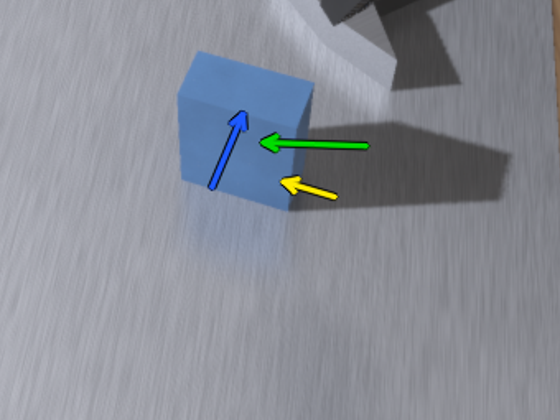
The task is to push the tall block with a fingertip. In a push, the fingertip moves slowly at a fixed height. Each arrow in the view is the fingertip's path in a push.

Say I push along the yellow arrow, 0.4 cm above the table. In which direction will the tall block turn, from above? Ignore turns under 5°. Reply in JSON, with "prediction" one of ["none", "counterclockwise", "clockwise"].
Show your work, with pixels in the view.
The push goes from [334, 196] to [283, 181].
In the view, it goes mostly left.
The center of mass is at [244, 133]. Projected to the push's height, it's at [242, 169].
The push's line passes through the center of mass.
Pushing left, through the center of mass, slides it with almost no turn.
Answer: {"prediction": "none"}
